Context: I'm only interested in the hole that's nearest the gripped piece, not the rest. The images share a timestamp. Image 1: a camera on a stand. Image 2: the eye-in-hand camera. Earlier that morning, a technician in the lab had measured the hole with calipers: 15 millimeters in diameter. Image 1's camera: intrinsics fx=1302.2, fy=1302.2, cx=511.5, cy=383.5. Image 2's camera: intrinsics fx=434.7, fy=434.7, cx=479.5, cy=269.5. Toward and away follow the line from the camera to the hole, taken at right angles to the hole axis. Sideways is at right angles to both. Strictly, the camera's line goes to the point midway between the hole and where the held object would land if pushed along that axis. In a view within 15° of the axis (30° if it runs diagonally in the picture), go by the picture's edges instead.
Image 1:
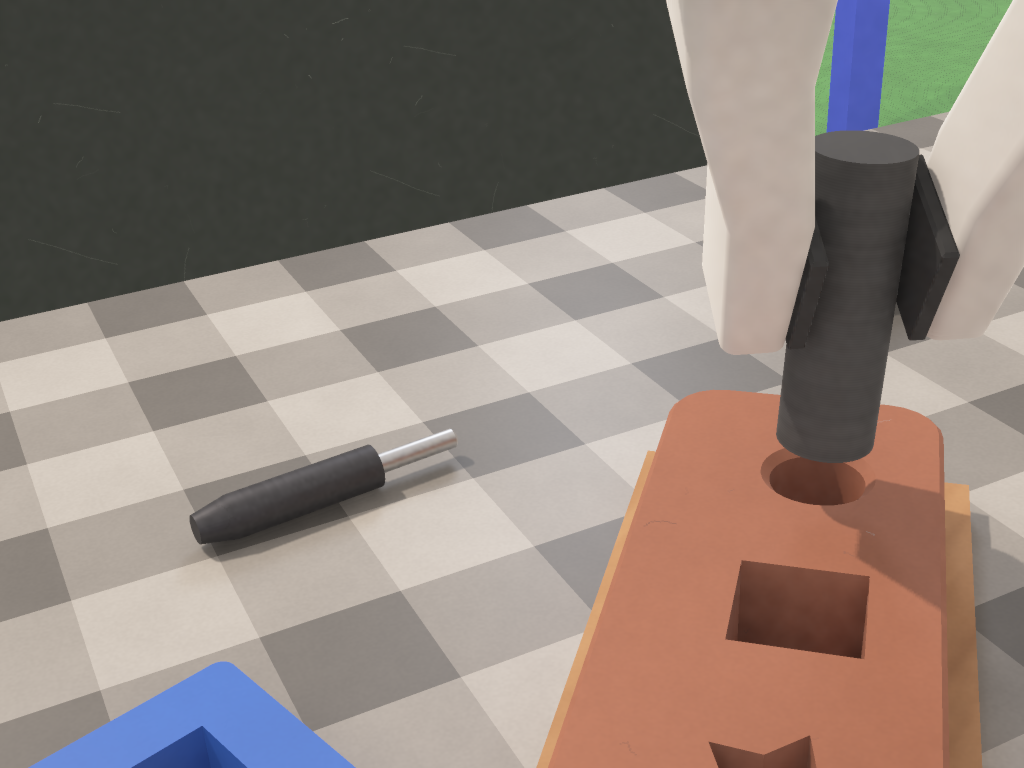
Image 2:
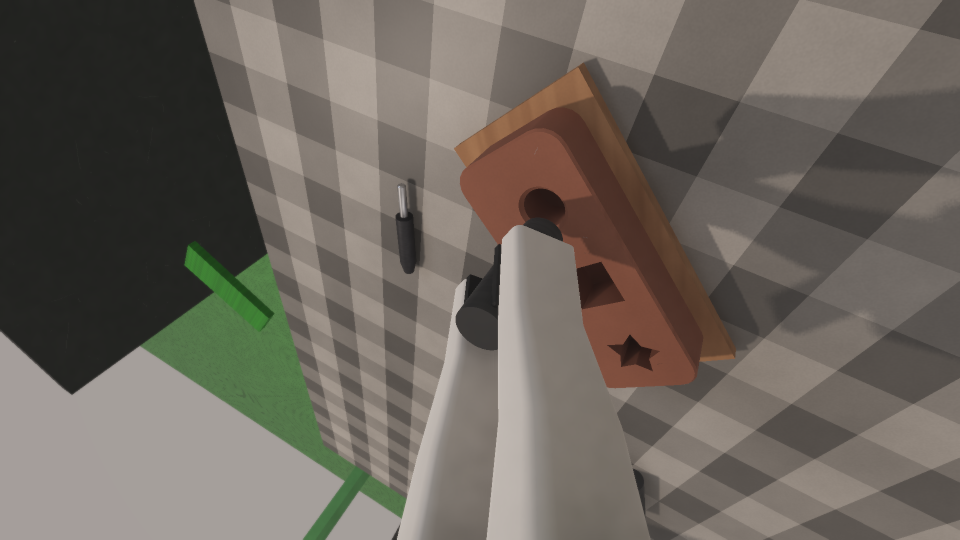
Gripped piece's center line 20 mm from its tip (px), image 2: [518, 271]
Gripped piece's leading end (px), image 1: [824, 437]
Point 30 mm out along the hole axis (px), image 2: [505, 261]
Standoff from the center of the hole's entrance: 9.8 mm
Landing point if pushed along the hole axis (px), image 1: [820, 491]
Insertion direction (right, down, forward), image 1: [0.04, 0.88, 0.48]
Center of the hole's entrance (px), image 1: [817, 473]
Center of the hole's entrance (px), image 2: [542, 210]
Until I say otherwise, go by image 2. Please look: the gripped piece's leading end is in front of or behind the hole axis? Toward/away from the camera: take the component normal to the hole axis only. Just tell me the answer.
Behind
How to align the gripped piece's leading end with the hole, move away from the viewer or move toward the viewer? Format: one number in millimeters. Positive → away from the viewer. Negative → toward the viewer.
-1.8
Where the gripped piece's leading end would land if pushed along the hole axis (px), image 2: [551, 221]
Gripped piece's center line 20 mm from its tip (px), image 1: [840, 319]
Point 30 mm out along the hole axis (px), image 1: [831, 303]
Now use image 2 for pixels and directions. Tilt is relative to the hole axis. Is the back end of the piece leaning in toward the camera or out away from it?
toward
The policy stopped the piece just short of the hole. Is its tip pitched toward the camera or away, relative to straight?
Its tip is pitched away from the camera.
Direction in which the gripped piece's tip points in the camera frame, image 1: [0.00, 0.88, 0.47]
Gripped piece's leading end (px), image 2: [541, 237]
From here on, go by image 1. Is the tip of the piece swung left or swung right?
It's swung left.
